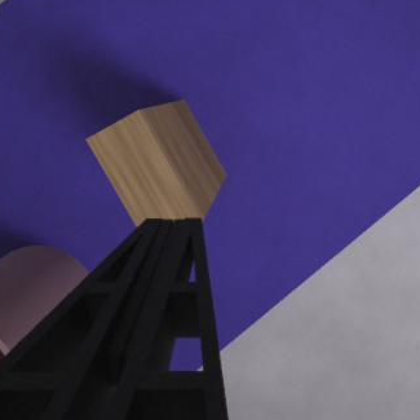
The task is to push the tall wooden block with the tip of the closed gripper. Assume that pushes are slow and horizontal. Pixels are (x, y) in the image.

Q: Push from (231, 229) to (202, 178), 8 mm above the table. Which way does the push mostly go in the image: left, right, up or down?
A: up

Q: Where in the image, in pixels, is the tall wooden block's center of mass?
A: (170, 160)

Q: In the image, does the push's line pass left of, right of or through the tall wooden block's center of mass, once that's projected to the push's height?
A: Through it

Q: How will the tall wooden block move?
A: It slides along with almost no turn.
